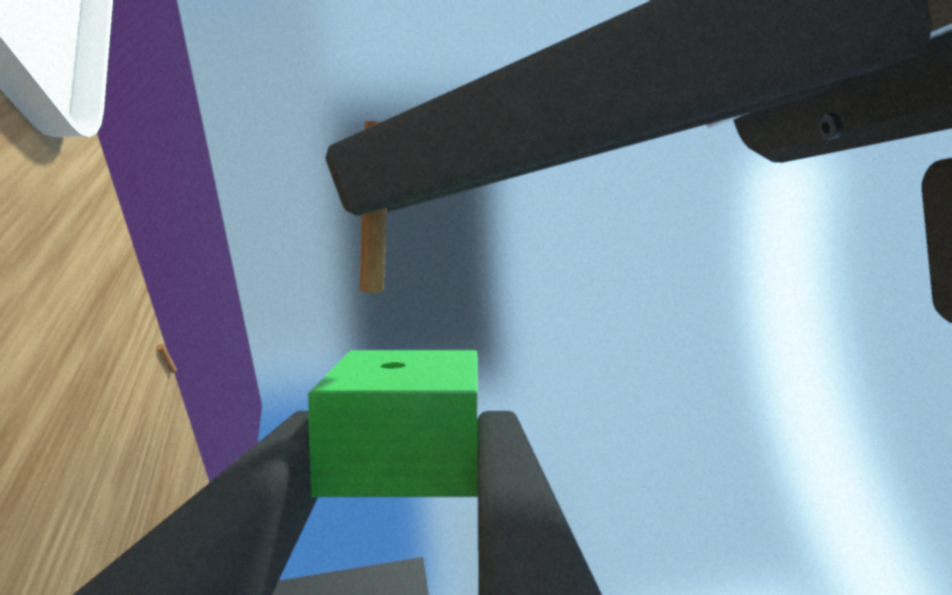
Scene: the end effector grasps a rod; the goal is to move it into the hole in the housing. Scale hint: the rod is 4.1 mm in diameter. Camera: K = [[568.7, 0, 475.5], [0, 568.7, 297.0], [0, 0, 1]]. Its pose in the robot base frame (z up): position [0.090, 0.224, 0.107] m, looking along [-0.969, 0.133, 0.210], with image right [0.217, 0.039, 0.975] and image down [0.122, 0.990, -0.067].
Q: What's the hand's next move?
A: Tilt the rod's rear end 3° left and 6° to the far side, pivoting on its tip. Shift the rod 3.4 mm right and 4.3 mm to the near side. Then push it straight in.

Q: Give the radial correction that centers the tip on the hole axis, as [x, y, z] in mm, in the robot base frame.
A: [4.5, 0.1, 3.1]

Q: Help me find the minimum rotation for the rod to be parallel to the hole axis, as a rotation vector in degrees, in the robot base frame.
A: [3, 0, -6]

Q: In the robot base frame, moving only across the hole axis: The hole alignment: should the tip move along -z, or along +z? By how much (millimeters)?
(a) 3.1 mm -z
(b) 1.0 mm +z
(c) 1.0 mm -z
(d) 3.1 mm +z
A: d

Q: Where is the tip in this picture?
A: (371, 290)

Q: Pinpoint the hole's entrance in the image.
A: (392, 365)

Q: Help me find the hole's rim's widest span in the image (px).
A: 26 px

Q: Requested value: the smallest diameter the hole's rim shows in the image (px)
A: 6 px

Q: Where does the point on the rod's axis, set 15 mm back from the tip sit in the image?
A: (374, 202)

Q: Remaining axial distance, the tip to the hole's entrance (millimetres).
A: 12.4 mm

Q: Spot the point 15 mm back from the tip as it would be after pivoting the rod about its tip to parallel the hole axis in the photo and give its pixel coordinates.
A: (369, 202)

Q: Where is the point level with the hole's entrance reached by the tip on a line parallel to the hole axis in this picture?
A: (373, 360)
